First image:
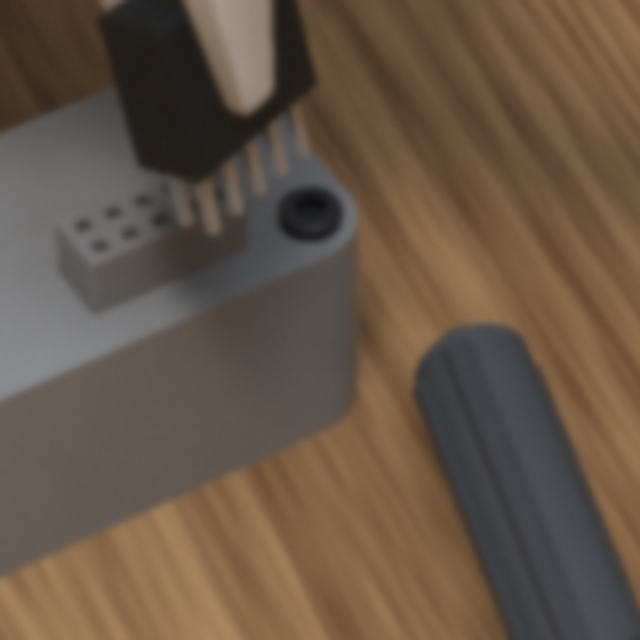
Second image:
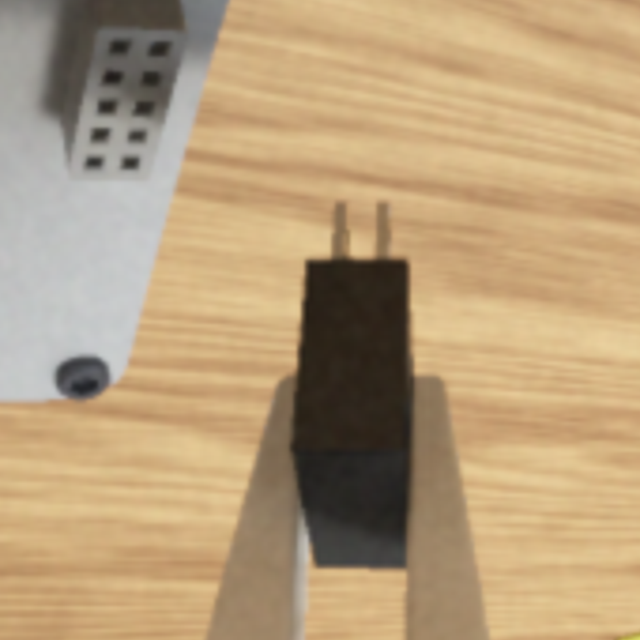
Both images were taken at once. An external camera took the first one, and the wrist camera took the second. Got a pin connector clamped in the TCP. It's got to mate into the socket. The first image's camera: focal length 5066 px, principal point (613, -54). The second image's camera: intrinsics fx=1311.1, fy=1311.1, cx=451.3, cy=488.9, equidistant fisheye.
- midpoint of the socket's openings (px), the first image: (151, 208)
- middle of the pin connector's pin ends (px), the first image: (245, 188)
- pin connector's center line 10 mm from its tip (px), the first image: (223, 104)
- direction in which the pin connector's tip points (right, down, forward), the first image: [0.18, 0.84, 0.52]
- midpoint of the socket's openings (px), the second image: (125, 108)
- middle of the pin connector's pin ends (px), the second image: (367, 259)
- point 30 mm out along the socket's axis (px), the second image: (173, 373)
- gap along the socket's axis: 18.5 mm
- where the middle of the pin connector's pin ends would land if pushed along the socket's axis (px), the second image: (321, 114)
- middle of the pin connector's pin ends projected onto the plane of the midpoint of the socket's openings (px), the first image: (248, 319)
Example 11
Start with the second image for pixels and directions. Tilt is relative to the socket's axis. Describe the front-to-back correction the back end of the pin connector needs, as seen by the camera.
Leaning away from the camera
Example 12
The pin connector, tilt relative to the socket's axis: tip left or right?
right
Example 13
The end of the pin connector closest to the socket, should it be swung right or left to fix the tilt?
It should be swung left.
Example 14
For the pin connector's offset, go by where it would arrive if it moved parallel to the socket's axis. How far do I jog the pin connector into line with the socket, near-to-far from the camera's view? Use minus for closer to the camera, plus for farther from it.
-7.1 mm
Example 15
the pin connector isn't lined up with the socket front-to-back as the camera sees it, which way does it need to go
forward, toward the camera
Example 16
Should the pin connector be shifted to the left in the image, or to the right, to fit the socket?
It should be shifted to the left.
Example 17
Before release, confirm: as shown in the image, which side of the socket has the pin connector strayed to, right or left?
Right
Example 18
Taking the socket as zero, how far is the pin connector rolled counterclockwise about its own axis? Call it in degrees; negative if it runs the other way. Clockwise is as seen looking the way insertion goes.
21
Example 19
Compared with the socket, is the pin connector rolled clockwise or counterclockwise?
counterclockwise
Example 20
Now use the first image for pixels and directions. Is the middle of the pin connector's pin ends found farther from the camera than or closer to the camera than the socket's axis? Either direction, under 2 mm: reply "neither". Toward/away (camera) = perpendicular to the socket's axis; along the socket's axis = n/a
closer
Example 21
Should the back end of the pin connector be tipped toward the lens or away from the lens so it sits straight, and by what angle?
Toward the lens, 11°
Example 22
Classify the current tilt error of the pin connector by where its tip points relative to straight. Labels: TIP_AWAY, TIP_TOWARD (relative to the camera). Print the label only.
TIP_TOWARD
